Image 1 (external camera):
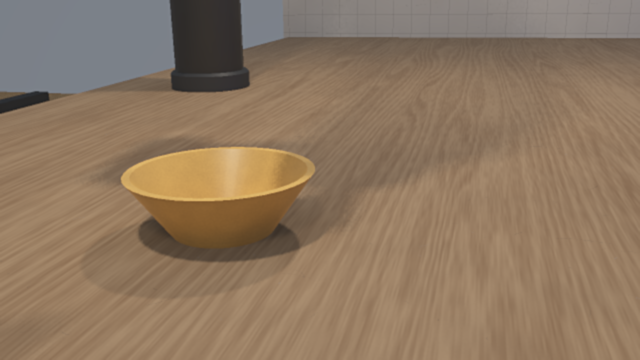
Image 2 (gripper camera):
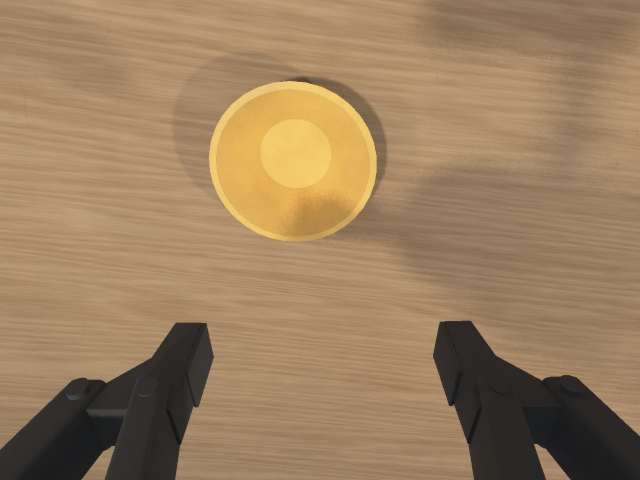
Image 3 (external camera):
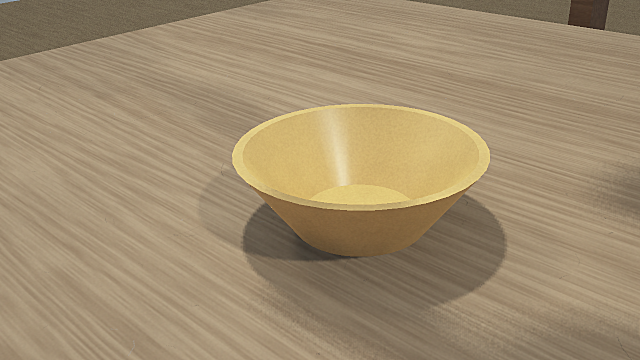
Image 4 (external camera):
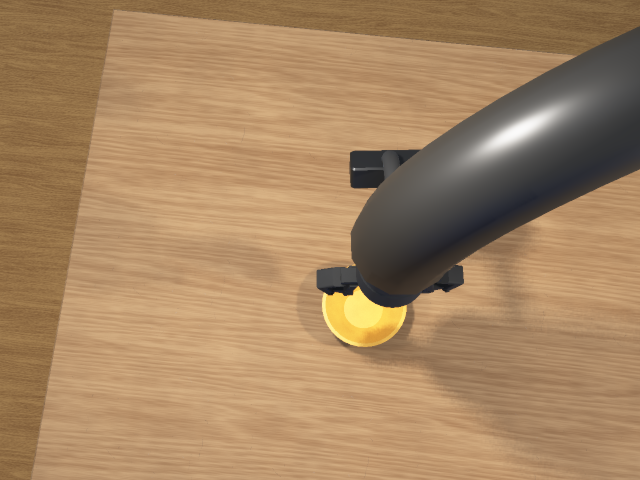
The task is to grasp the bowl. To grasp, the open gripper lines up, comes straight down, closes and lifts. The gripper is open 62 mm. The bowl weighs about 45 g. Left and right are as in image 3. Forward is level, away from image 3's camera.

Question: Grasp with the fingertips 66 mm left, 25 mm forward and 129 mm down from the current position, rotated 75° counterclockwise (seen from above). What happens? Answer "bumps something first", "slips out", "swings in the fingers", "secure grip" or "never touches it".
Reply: bumps something first
